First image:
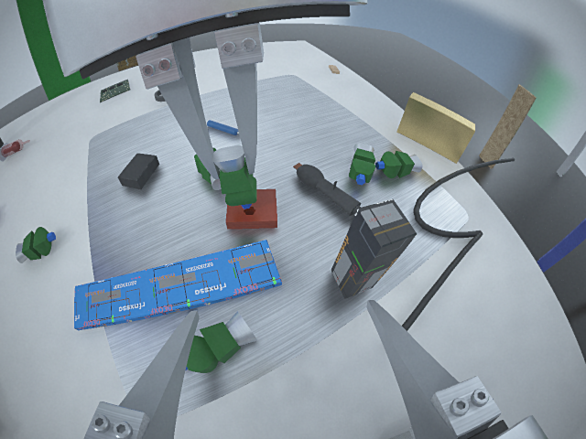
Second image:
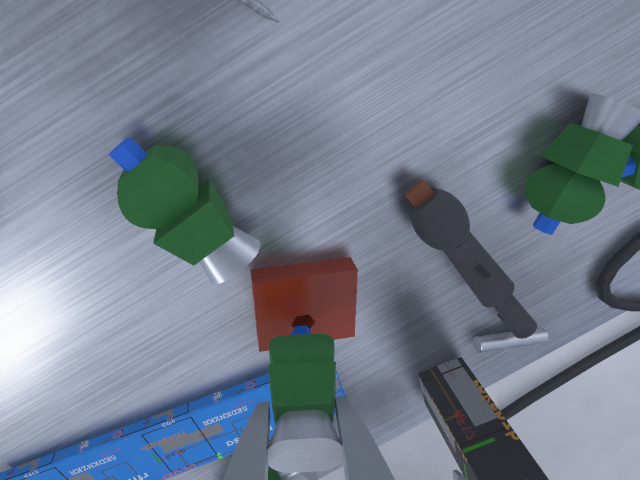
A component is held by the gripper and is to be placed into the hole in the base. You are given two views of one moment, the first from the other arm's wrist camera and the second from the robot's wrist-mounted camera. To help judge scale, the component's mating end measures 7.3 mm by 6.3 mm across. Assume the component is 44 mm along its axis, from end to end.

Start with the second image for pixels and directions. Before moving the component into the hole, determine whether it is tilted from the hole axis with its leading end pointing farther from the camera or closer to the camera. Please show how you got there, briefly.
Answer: Leading end at [301, 332]
30 mm back along its center line: [303, 407]
If it were straight, that would be at [322, 406]
The difference has a component of 3.2 px closer to the camera
At about 2.49 px/mm, that's 3.2 / 2.49 = 1.3 mm
Its rear end leans asin(1.3 / 30) = 2° that way, so its leading end points farther from the camera
So: farther

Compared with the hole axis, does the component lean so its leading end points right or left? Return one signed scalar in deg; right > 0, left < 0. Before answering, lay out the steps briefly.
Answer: Leading end at [301, 332]
30 mm back along its center line: [303, 407]
If it were straight, that would be at [322, 406]
The difference has a component of 18.2 px left
At about 3.76 px/mm, that's 18.2 / 3.76 = 4.8 mm
Its rear end leans asin(4.8 / 30) = 9° that way, so its leading end points right
So: 9

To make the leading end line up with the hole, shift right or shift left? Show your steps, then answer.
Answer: Leading end at [301, 332], hole at [303, 324]
Gap along the axis ≈ 4.9 mm
Pushed straight in, it lands at [298, 323]
Its miss has a component of 4.3 px left
Scale that way ≈ 2.97 px/mm
Offset = 4.3 / 2.97 = 1.4 mm
So: right

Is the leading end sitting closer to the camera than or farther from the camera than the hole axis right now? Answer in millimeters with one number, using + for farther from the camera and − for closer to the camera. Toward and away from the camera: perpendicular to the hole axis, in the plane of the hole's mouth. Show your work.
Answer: The second image: leading end at [301, 332], hole at [303, 324]
The first image: leading end at [246, 205], hole at [249, 210]
Let g be the gap along the axis, d the offset away from the second image's camera, and s the offset to the right in the second image
s ≈ -1.5 mm
In the second image it looks 2.5 mm out along the axis: 0.66 g + 0.75 d + 0.01 s = 2.5
In the first image it looks 3.6 mm out along the axis: 0.62 g - 0.78 d + 0.07 s = 3.6
Solving: g = 4.8 mm, d = -0.9 mm
So: -0.9
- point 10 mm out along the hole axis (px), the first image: [248, 200]
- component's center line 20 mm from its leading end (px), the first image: [238, 184]
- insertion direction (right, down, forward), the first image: [-0.06, 0.59, 0.80]
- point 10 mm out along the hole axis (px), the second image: [309, 344]
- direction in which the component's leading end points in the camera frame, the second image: [-0.05, -0.48, 0.87]
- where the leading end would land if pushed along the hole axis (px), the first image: [247, 209]
